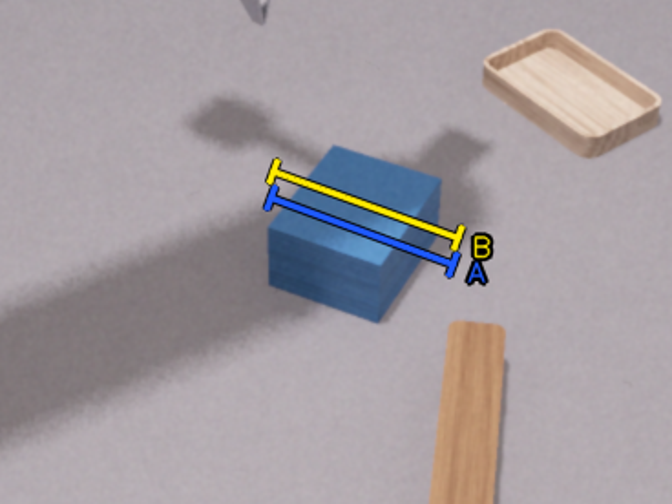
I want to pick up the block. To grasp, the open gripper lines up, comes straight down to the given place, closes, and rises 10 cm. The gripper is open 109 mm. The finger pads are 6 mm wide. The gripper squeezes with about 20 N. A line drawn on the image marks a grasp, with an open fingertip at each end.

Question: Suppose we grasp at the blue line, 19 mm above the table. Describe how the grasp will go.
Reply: It's held firmly, and lifts cleanly.
